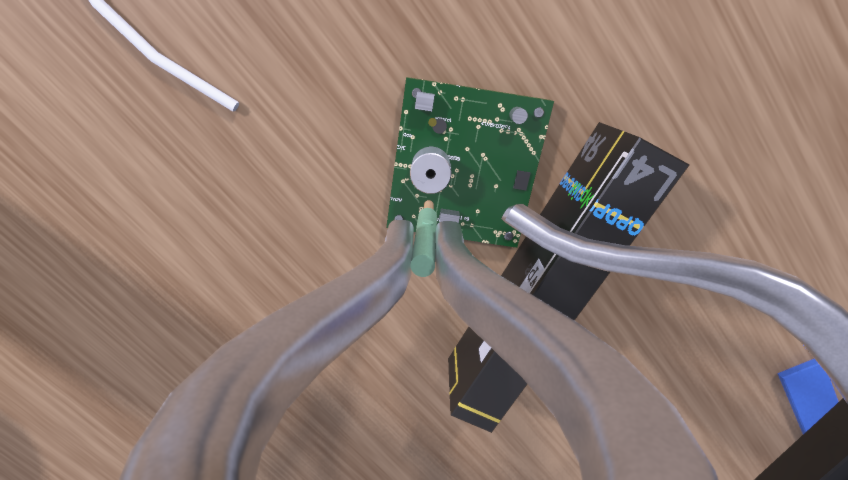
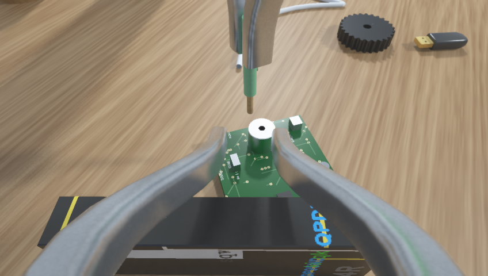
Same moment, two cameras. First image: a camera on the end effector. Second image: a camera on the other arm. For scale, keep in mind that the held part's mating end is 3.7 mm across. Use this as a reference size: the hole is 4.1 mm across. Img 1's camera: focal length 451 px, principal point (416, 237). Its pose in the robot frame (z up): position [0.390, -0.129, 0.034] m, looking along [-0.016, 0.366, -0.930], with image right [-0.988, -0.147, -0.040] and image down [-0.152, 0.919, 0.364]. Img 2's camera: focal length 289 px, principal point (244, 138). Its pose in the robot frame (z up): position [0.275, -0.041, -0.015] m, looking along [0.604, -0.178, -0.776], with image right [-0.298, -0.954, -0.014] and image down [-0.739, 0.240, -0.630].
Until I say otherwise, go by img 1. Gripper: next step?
Move the held part 8.0 mm up in the image. Then slide it straight in.
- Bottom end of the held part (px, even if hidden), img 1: (428, 204)
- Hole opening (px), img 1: (430, 173)
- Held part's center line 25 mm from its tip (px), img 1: (426, 226)
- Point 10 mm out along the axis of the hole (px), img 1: (430, 179)
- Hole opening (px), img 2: (261, 128)
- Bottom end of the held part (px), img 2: (250, 112)
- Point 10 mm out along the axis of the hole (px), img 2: (262, 117)
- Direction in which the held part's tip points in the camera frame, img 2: [0.02, 0.64, 0.77]
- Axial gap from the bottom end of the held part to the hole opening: 17.7 mm
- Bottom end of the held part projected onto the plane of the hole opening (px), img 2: (250, 132)
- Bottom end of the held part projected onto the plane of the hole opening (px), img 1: (429, 192)
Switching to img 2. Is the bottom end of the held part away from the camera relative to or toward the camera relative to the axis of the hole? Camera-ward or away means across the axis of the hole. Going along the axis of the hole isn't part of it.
Toward
